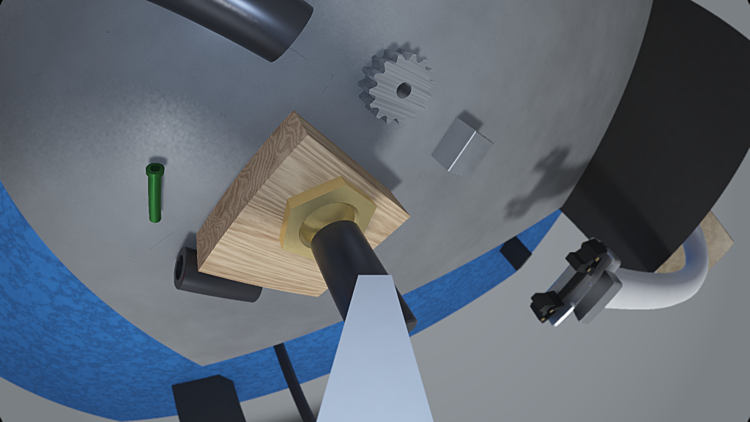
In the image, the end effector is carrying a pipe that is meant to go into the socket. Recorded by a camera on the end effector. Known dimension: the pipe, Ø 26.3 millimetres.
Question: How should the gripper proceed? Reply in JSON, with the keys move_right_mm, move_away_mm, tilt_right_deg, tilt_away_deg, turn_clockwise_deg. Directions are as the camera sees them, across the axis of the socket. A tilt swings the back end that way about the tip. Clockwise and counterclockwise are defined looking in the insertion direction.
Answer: {"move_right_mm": 0.2, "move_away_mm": -1.0, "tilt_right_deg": 0, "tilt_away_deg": 0, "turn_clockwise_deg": 0}
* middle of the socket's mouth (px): [330, 227]
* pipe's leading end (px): [335, 239]
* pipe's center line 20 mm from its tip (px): [352, 271]
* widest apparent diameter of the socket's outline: 57 px
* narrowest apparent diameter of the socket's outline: 36 px
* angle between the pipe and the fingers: 27 degrees
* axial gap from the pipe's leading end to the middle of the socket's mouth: 7.5 mm
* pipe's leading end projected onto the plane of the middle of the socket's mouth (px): [330, 228]
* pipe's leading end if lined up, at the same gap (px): [335, 238]
